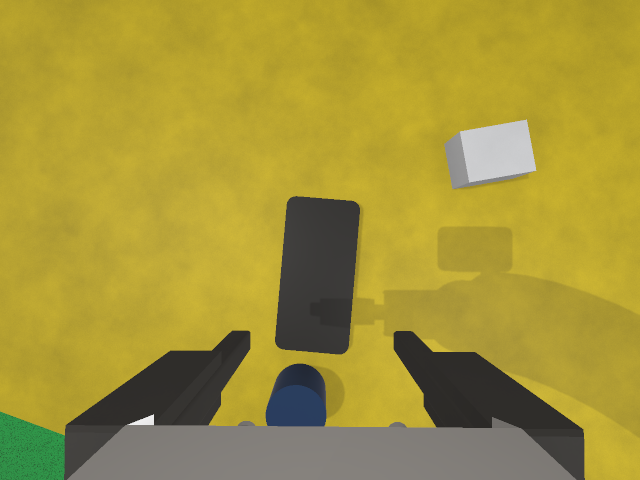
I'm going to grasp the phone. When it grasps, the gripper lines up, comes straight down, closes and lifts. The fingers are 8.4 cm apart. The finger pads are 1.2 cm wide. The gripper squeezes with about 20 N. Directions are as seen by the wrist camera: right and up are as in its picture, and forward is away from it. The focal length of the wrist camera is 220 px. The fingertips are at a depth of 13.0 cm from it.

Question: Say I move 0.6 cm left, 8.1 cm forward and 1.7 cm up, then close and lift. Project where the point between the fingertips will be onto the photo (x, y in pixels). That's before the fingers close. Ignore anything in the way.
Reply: (314, 284)

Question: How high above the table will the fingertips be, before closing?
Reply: 0.6 cm

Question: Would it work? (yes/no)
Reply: yes

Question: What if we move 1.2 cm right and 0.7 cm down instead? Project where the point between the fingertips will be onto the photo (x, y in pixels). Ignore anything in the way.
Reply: (342, 353)

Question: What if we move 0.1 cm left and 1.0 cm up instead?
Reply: (319, 324)
